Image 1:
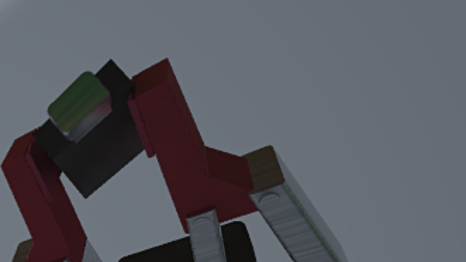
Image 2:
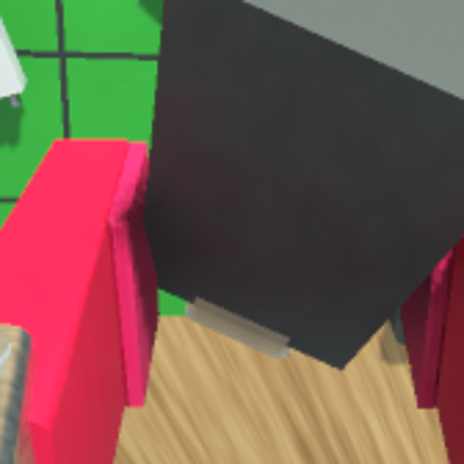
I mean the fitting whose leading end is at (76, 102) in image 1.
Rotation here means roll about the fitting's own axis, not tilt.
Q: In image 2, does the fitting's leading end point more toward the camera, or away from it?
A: Away
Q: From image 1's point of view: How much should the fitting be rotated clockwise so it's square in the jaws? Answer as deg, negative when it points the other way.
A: 22.2
